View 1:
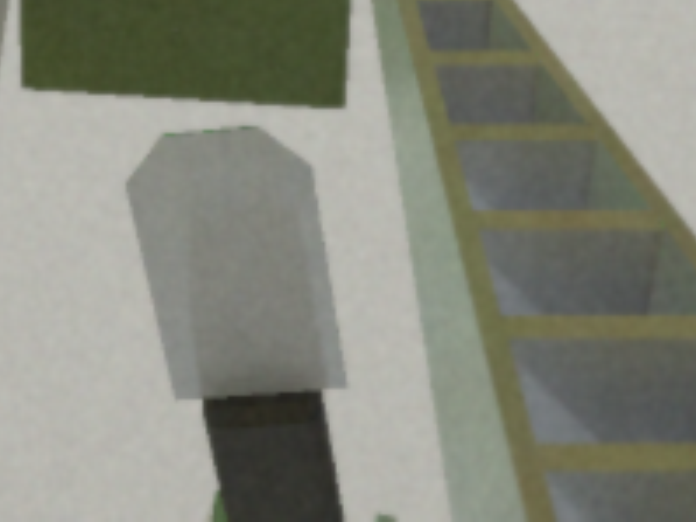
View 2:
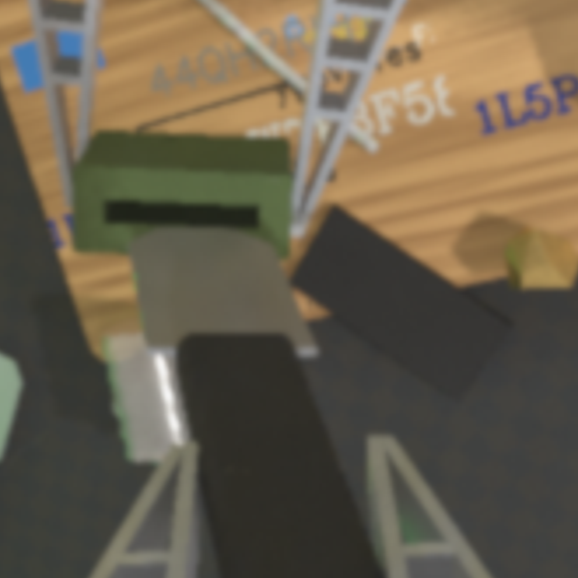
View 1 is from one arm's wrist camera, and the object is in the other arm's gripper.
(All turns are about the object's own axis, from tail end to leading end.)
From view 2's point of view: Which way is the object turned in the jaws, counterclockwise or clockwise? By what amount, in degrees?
6° clockwise

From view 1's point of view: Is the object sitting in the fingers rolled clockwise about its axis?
no
